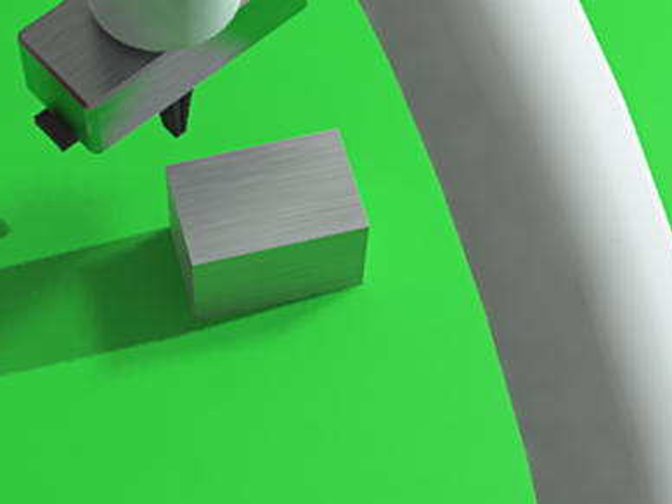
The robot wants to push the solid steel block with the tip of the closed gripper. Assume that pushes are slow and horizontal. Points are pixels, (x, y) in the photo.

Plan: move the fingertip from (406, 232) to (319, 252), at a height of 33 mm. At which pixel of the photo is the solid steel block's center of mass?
(265, 226)

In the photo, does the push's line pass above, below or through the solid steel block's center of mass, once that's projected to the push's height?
Below it

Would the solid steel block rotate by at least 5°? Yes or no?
Yes
